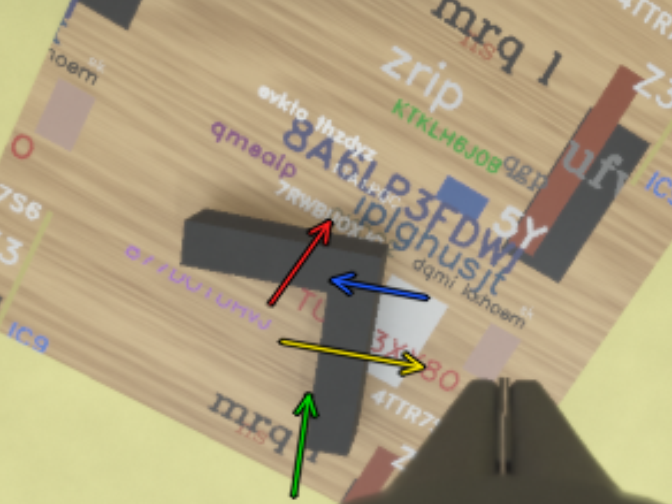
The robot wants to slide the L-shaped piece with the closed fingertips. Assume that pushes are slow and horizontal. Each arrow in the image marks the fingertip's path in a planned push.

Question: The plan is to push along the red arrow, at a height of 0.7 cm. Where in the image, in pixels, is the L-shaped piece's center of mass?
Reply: [315, 309]

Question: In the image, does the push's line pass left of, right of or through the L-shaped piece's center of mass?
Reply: Left of it

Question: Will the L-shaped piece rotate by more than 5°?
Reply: Yes
